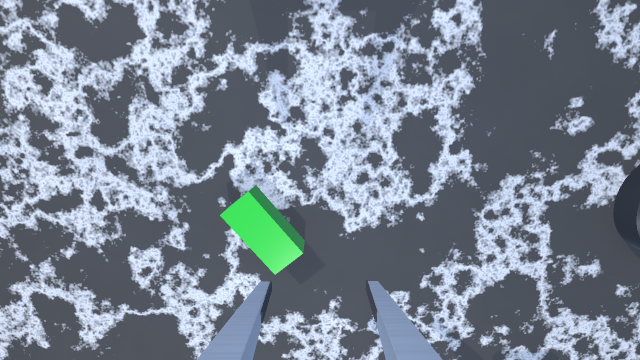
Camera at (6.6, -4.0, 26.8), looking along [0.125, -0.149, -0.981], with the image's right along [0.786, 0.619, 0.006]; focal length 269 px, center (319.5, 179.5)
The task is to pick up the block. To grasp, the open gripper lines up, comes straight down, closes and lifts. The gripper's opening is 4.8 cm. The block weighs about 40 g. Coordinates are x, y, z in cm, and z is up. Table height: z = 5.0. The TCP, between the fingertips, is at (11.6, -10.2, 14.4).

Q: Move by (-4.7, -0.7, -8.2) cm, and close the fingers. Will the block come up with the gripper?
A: No.

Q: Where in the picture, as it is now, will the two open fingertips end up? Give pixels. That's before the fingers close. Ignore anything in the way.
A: (235, 199) and (296, 198)
